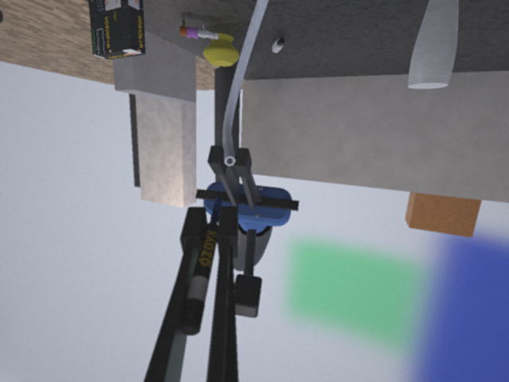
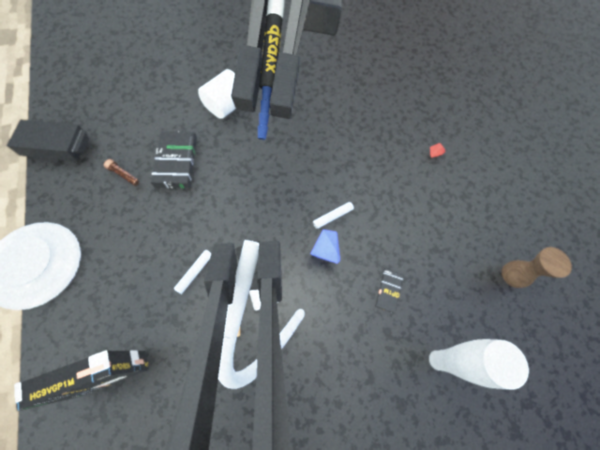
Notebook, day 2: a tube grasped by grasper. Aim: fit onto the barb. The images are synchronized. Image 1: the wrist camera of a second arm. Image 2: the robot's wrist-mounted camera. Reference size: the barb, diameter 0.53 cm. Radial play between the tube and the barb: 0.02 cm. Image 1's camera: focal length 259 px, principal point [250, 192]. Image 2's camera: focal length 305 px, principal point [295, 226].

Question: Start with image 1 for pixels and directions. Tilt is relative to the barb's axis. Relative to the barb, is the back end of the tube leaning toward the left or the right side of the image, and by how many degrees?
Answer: Toward the left side, 9 degrees

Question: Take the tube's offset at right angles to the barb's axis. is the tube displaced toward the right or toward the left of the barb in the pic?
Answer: toward the right

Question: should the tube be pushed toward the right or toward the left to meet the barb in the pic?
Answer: toward the left

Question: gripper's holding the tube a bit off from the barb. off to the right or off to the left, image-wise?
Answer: to the right
